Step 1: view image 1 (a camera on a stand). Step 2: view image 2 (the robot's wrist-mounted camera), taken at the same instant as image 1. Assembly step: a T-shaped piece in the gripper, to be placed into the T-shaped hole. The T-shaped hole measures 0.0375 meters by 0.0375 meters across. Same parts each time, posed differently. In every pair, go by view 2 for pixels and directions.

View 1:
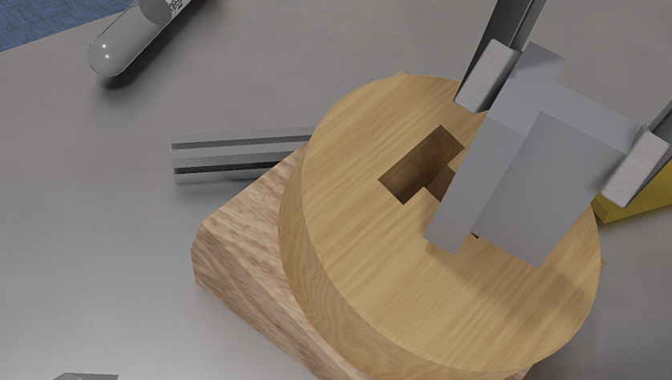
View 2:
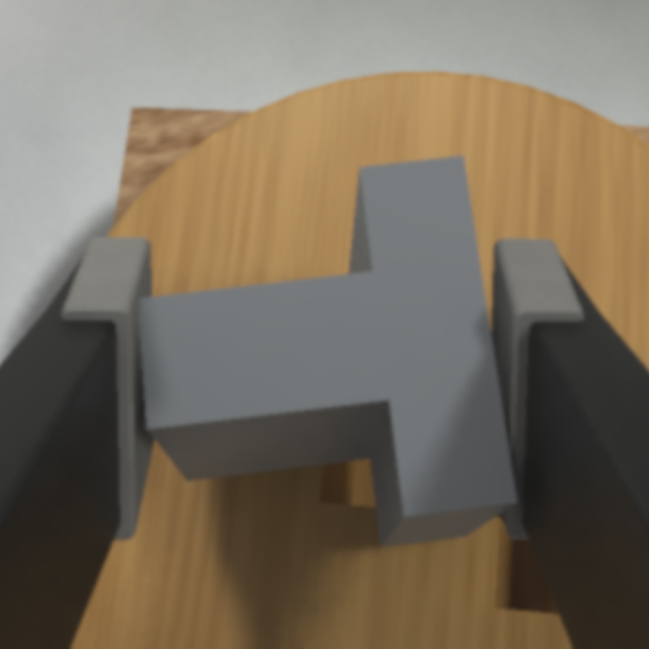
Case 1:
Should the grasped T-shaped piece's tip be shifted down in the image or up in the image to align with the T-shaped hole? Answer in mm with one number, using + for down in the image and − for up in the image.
5.7
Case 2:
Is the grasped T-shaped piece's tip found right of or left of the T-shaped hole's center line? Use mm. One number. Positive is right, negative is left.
-18.9
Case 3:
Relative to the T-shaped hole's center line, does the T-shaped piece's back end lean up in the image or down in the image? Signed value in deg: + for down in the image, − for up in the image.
2
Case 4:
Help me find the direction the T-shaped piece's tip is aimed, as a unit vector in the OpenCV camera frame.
[-0.02, 0.39, 0.92]

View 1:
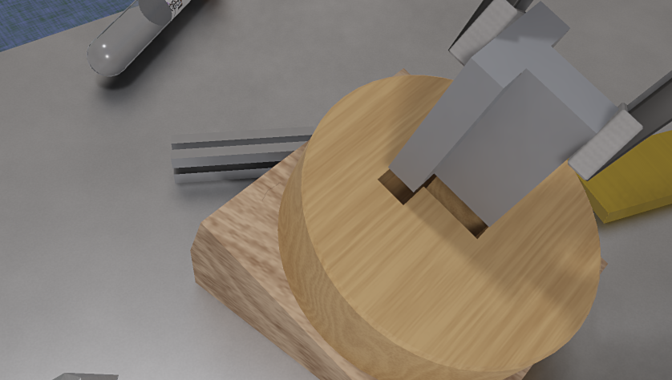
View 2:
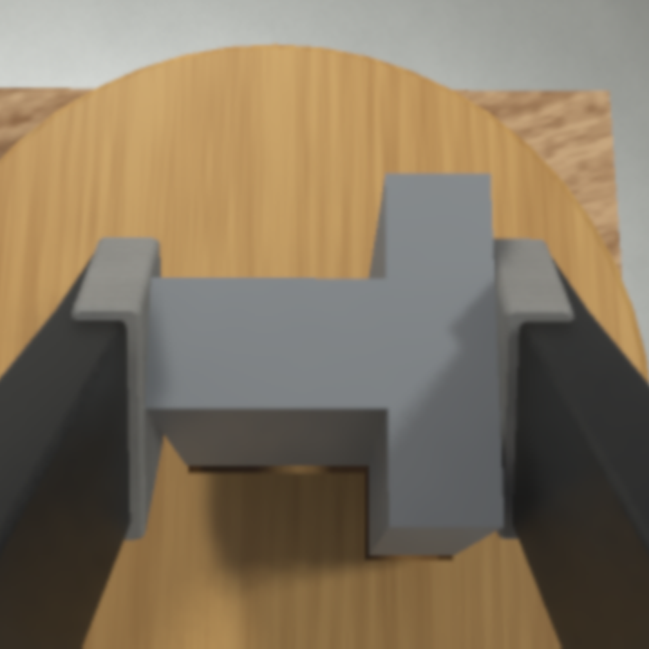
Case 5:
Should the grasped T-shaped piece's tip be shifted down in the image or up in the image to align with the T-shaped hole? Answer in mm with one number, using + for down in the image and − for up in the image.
0.0
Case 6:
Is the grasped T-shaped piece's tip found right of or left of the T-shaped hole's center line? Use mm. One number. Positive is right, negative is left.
0.0
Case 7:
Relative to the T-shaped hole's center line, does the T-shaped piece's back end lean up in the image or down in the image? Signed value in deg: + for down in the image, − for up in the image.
0
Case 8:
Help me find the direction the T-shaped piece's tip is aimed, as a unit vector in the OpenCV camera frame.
[-0.02, 0.39, 0.92]

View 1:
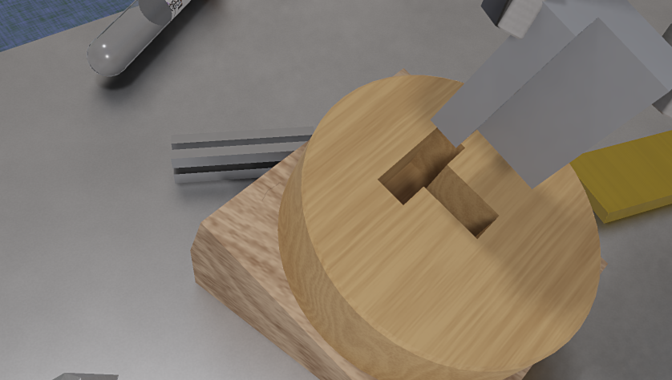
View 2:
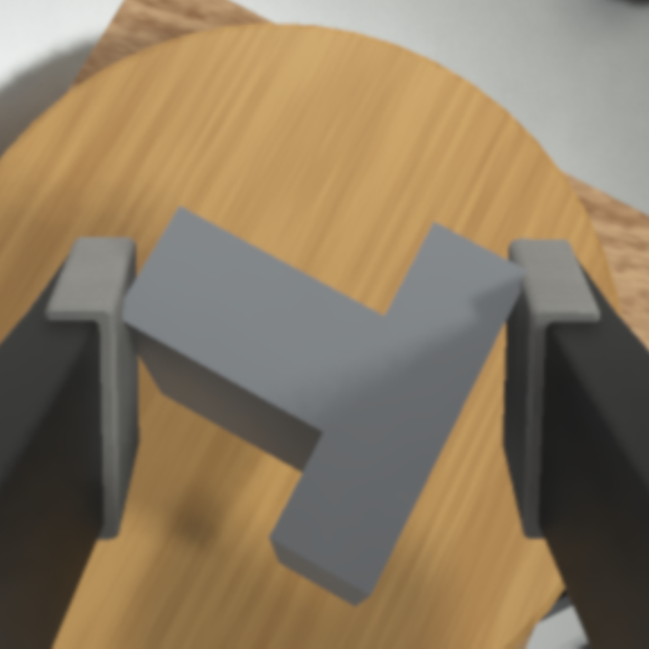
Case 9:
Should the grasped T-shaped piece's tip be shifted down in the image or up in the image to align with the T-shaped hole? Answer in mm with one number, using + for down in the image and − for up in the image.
-6.4
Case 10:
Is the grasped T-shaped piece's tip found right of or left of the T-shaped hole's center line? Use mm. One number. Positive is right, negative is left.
-3.9
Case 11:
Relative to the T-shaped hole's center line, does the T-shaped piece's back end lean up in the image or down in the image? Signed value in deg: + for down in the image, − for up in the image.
-2
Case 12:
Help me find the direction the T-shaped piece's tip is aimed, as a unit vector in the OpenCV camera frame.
[-0.02, 0.39, 0.92]
